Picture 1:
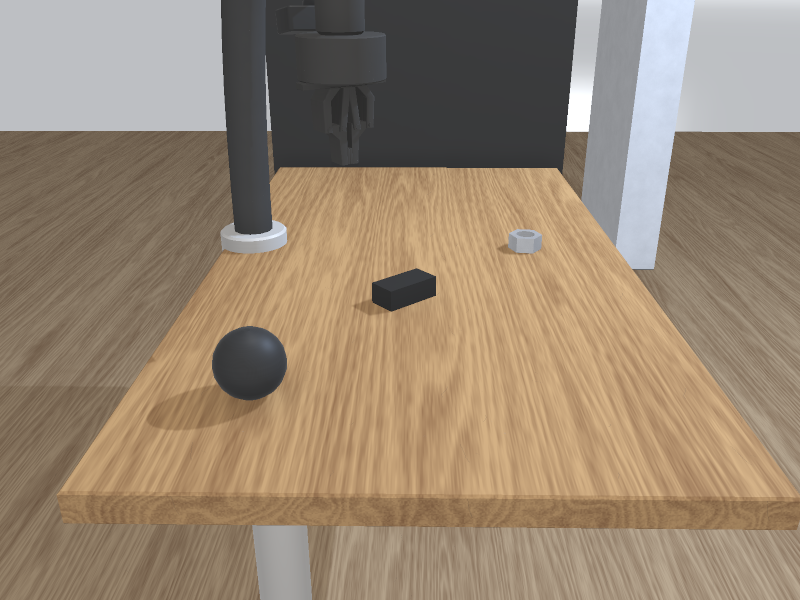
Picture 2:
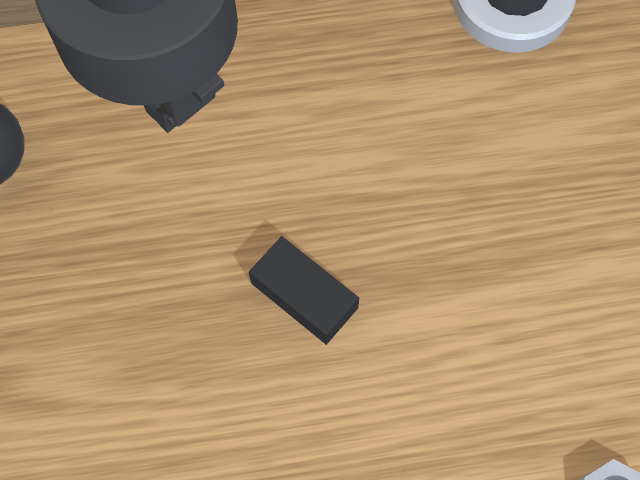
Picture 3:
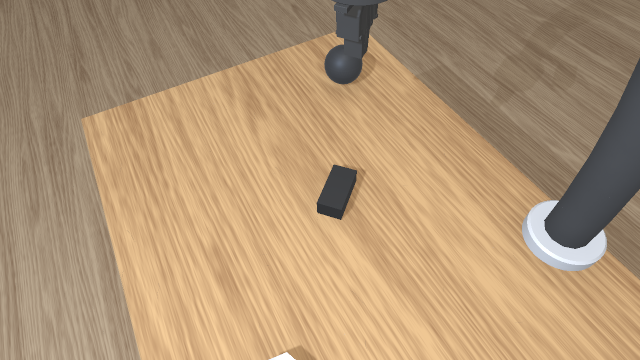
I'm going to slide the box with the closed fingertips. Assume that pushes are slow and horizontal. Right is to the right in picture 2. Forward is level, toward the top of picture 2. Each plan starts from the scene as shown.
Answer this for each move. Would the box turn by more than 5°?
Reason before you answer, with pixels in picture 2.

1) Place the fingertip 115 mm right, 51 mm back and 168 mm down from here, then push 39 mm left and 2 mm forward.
Center of mass: (303, 290)
Path: (374, 297) to (316, 294)
The line of the push goes through the center of mass.
The fingertip meets that side 53° from head-on, so it slides along it, and the force ends up left of the center of mass.
That turns it clockwise.
Answer: Yes

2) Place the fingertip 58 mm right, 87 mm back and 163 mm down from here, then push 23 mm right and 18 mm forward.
Center of mass: (303, 290)
Path: (289, 348) to (323, 320)
Looking along the push, its line passes 24 mm right of the center of mass.
Pushing on the right turns it counterclockwise.
Answer: Yes

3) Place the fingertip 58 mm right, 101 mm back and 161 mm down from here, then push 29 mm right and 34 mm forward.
Center of mass: (303, 290)
Path: (288, 367) to (332, 316)
Looking along the push, its line passes 27 mm right of the center of mass.
Pushing on the right turns it counterclockwise.
Answer: Yes

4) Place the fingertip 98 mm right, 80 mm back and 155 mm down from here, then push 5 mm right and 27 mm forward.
Center of mass: (303, 290)
Path: (350, 334) to (358, 294)
Looking along the push, its line passes 37 mm right of the center of mass.
Pushing on the right turns it counterclockwise.
Answer: Yes

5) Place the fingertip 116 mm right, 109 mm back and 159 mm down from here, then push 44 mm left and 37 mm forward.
Center of mass: (303, 290)
Path: (377, 379) to (309, 323)
Looking along the push, its line passes 16 mm left of the center of mass.
Pushing on the left turns it clockwise.
Answer: Yes
